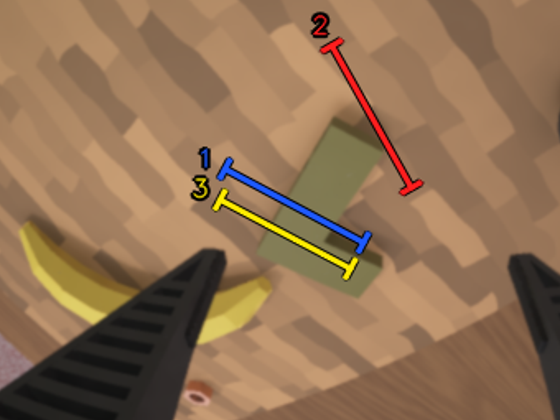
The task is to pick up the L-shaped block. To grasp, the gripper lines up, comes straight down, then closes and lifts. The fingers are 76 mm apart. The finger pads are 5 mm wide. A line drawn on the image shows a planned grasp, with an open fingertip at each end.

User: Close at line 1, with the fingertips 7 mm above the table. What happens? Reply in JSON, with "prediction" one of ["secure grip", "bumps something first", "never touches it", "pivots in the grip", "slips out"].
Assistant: {"prediction": "secure grip"}
